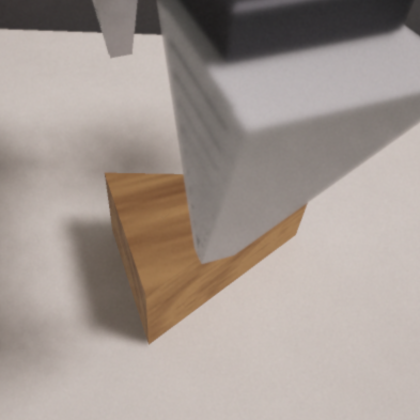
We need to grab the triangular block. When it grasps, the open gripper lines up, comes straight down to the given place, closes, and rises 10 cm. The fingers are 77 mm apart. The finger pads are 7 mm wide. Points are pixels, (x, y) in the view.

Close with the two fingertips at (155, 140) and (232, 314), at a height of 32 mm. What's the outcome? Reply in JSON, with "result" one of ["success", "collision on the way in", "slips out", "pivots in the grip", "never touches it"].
{"result": "success"}
